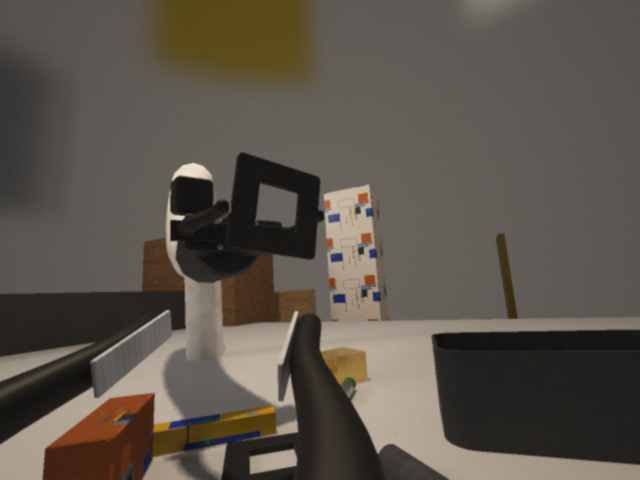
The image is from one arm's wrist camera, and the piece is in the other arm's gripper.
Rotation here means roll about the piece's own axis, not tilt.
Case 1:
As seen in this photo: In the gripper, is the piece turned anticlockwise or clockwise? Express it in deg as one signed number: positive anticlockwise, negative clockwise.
-7.9
